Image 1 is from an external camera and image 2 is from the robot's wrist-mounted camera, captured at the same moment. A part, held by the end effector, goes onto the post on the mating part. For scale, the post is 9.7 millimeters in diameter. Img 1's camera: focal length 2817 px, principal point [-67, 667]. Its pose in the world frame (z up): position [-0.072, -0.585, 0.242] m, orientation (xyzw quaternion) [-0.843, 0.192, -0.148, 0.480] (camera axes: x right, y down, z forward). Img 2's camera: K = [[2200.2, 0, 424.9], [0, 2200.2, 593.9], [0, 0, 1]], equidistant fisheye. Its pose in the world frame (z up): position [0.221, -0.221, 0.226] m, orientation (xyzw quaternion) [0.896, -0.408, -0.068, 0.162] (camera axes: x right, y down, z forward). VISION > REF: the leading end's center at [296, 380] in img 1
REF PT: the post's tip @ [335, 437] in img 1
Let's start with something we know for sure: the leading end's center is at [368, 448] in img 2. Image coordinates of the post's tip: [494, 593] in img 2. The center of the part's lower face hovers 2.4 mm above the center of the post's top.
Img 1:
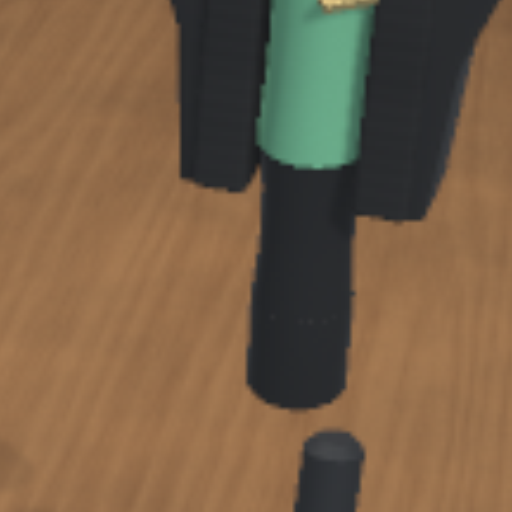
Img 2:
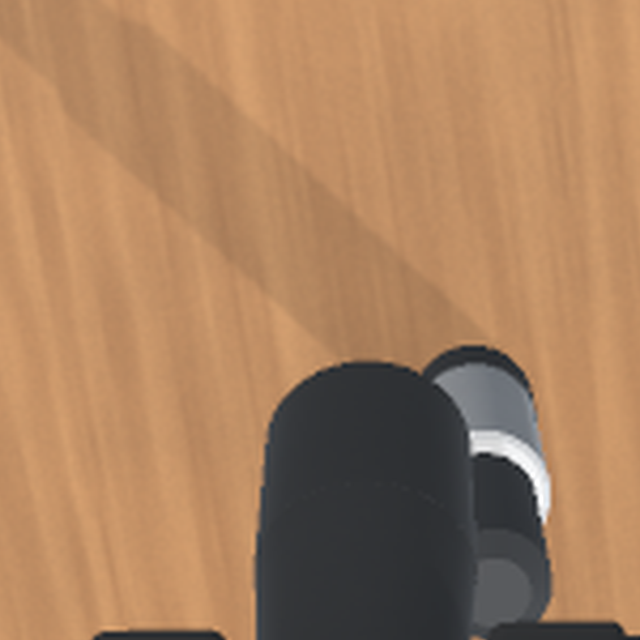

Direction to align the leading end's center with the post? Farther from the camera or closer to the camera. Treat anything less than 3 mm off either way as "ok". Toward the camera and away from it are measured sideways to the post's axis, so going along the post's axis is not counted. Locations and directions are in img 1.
Closer
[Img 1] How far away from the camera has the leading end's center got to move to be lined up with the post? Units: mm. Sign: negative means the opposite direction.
-15
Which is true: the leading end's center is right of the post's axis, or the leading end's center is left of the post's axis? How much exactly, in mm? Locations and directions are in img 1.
7 mm left
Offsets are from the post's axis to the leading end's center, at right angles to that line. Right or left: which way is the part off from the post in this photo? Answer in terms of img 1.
It's off to the left.
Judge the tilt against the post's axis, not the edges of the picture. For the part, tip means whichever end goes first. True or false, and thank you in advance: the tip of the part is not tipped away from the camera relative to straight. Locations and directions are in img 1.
False
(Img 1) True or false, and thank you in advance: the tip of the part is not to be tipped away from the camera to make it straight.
True
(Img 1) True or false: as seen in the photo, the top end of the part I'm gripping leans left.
True
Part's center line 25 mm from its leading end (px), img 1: [305, 253]
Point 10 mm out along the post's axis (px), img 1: [344, 378]
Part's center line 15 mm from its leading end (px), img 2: [365, 556]
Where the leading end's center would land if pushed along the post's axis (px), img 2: [368, 439]
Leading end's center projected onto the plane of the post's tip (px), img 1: [294, 394]
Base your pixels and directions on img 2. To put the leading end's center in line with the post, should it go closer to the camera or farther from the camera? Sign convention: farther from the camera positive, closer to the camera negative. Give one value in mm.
13
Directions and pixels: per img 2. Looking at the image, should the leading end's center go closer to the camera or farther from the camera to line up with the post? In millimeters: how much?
13 mm farther
